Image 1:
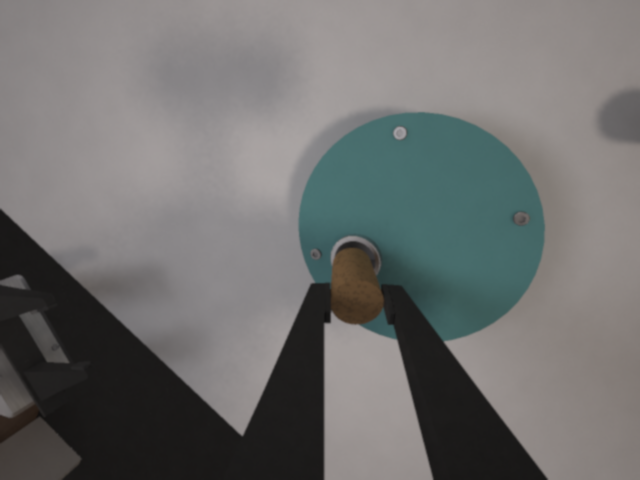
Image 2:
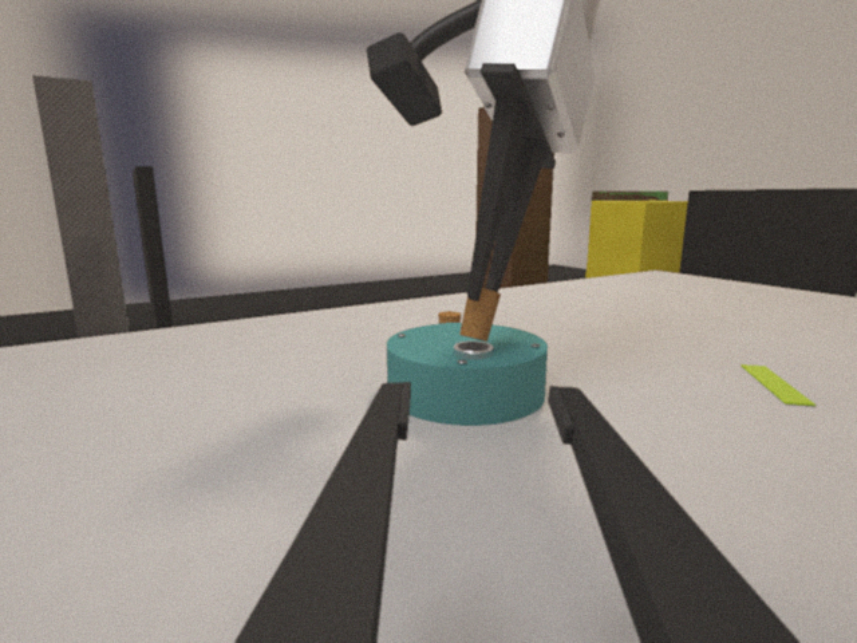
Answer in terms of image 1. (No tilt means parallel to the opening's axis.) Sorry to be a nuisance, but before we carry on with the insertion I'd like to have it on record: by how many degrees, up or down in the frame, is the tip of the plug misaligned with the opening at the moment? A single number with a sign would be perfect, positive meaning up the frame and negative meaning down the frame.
+7°

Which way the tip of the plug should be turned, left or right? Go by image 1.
It should be turned to the right.

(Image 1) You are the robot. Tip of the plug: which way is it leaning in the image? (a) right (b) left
b

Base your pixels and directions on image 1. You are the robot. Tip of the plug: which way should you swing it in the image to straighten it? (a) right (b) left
a
